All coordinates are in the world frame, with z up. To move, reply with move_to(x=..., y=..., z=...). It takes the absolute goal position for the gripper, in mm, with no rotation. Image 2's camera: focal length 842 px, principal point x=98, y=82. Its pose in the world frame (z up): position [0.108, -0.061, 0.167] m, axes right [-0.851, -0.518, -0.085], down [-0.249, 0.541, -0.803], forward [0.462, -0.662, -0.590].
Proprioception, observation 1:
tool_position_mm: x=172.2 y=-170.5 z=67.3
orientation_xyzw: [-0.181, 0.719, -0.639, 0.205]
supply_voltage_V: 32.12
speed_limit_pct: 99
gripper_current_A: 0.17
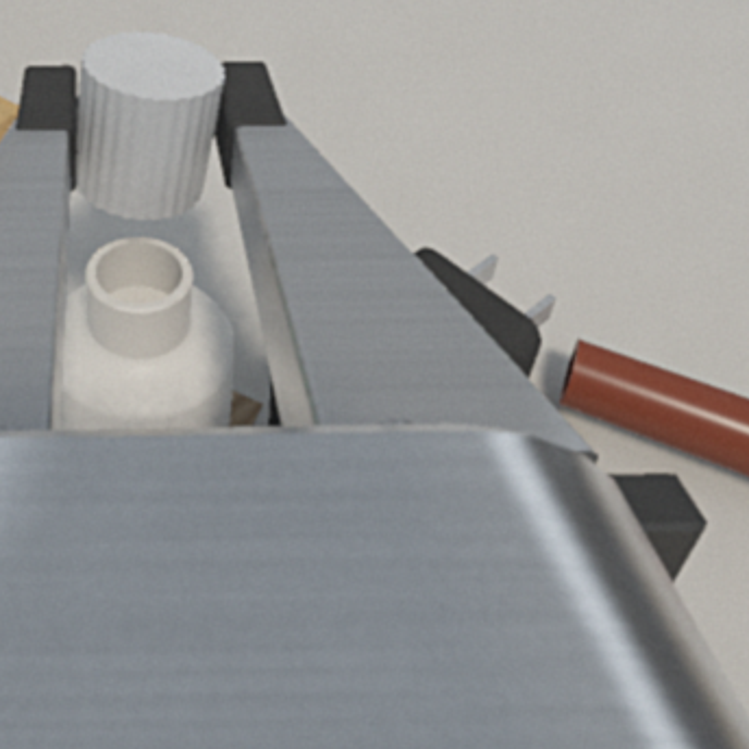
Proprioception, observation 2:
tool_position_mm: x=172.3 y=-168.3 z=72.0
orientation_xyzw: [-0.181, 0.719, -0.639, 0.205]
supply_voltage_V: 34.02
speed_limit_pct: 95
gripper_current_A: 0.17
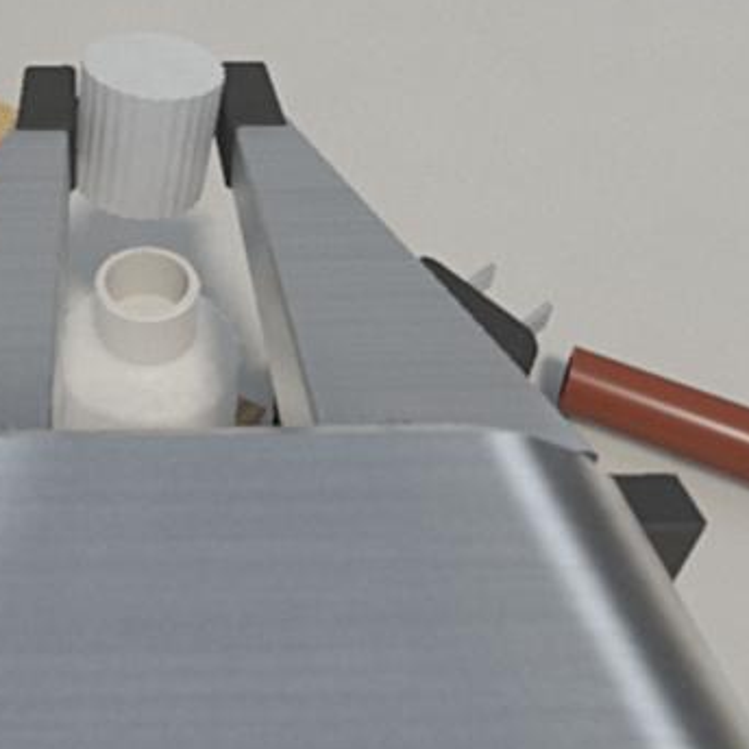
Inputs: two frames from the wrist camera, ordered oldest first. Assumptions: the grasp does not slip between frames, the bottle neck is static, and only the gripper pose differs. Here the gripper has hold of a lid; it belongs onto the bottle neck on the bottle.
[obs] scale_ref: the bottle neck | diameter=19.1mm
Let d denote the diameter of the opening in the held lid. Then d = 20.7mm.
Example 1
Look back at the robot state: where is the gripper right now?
x=172.3 y=-168.3 z=72.0

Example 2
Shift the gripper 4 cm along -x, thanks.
move_to(x=132.3, y=-168.3, z=72.0)
